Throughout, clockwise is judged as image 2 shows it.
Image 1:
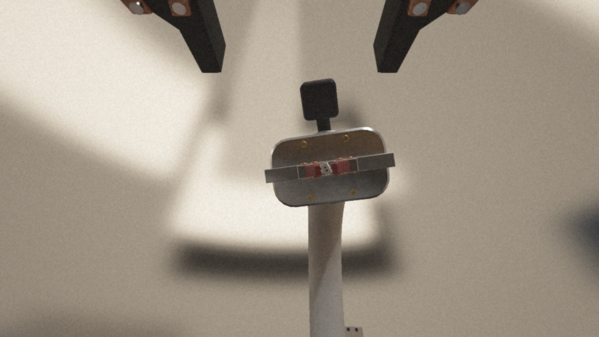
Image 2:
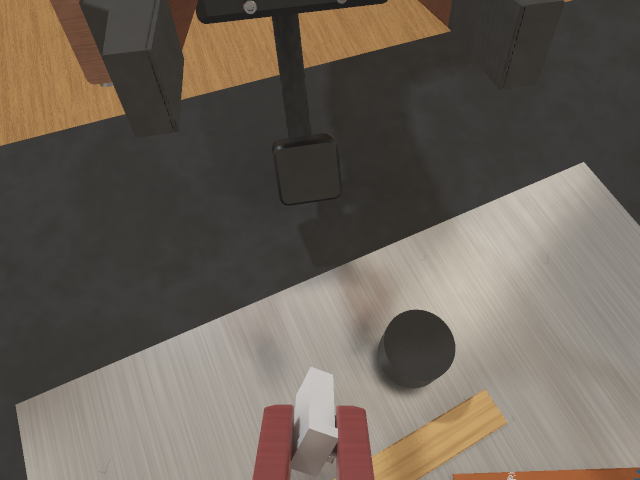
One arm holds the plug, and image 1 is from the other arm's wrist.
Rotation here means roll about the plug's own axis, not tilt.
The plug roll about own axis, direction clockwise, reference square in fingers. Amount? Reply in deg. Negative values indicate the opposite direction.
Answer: 22

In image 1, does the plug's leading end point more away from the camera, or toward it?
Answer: toward

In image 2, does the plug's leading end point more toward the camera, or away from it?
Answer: away
